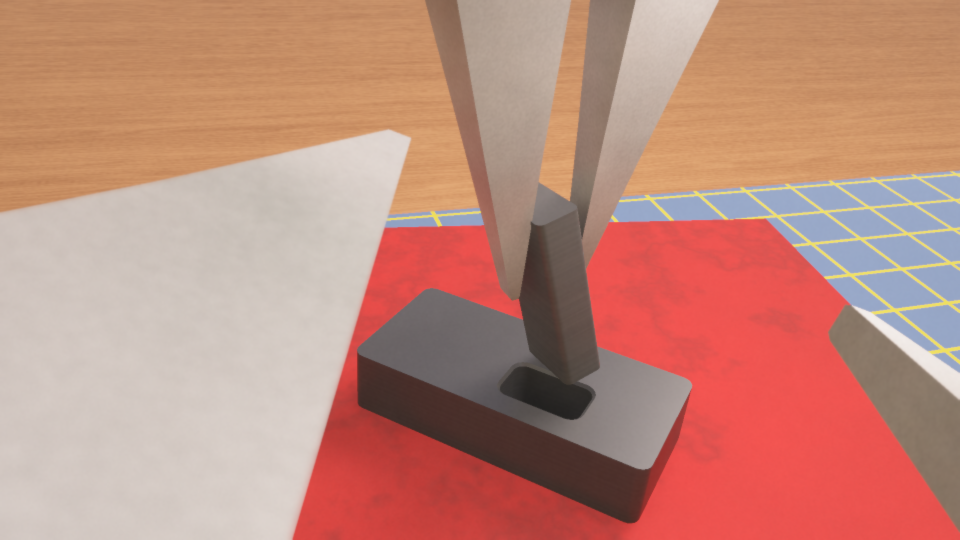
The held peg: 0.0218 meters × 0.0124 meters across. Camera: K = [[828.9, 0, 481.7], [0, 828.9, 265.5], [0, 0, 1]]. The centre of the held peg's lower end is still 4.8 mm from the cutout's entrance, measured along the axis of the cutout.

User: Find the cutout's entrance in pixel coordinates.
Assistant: (546, 389)
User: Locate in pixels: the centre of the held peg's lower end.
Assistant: (563, 357)
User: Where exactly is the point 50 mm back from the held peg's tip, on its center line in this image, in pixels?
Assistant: (538, 212)
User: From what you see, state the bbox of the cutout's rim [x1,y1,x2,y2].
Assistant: [495, 361, 596, 421]
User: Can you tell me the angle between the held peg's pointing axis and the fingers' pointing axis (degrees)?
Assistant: 15°
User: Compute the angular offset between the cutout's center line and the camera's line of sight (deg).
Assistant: 51°
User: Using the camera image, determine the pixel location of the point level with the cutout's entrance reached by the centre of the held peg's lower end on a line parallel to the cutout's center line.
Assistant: (561, 370)
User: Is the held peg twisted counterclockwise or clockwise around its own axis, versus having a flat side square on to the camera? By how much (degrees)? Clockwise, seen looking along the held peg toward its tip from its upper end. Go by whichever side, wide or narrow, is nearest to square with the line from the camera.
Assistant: Counterclockwise, 28°
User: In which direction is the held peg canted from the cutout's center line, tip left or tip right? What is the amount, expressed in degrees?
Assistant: Right, 14°
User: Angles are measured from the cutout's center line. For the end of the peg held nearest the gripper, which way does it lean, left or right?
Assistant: left
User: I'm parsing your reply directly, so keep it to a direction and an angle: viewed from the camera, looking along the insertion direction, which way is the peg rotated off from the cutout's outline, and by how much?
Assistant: clockwise 32°
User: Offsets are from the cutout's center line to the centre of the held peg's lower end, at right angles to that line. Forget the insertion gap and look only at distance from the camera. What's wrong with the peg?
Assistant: Too far from the camera.
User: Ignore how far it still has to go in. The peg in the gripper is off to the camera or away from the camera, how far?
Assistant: Away from the camera, 10.0 mm.
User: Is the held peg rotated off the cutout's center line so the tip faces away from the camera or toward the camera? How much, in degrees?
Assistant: Away, 5°
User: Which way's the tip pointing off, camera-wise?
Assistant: Away from the camera.
